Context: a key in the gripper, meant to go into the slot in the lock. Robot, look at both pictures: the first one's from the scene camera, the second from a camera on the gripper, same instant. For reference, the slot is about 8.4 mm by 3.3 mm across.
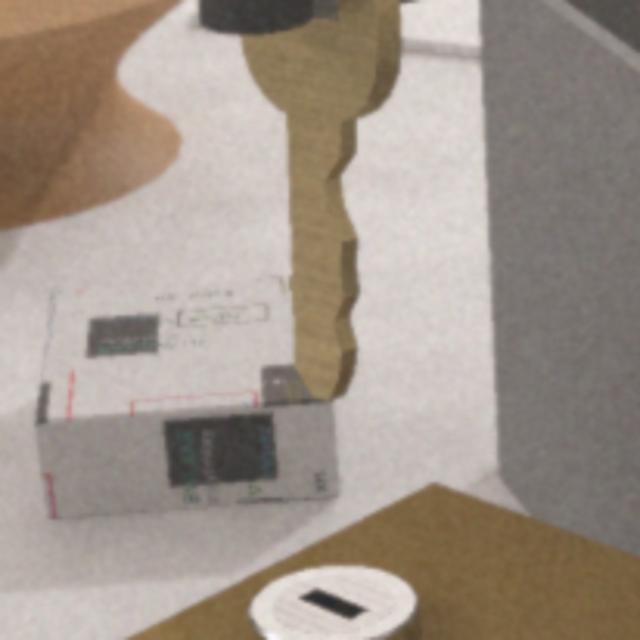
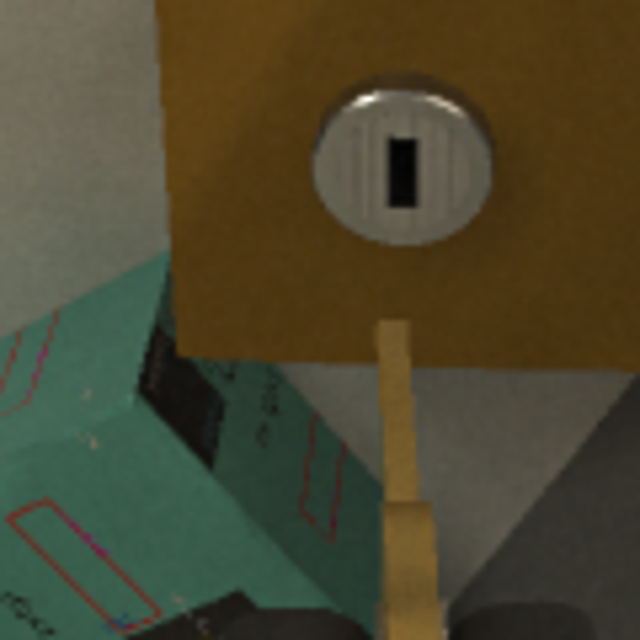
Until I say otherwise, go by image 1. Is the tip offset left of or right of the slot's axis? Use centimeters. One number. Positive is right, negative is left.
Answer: +0.12

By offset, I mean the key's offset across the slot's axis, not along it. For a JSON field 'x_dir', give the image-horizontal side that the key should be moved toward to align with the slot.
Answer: left

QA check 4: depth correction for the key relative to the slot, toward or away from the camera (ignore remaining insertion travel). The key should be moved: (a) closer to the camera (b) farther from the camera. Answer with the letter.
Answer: b

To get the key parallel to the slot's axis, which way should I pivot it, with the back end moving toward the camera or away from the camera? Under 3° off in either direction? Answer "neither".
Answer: toward

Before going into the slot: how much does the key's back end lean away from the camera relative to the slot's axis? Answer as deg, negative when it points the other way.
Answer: +5
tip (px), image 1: (329, 396)
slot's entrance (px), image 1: (333, 604)
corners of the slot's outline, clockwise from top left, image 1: (296, 598), (317, 587), (371, 610), (350, 621)
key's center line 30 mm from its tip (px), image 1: (321, 116)
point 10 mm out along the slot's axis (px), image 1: (327, 523)
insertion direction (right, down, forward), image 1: [0.05, 0.88, 0.48]
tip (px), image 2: (391, 336)
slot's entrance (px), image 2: (402, 172)
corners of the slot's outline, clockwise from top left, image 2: (386, 136), (419, 137), (418, 207), (386, 206)
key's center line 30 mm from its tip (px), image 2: (403, 554)
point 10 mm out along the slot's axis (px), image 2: (397, 227)
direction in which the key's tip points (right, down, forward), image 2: [0.00, -0.35, 0.94]
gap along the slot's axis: 2.54 cm
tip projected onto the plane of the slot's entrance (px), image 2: (404, 185)
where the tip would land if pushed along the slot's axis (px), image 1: (345, 607)

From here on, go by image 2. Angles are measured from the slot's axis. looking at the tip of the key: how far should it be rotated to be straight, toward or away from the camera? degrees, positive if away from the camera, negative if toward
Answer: -2°

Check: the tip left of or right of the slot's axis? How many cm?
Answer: right, 0.04 cm
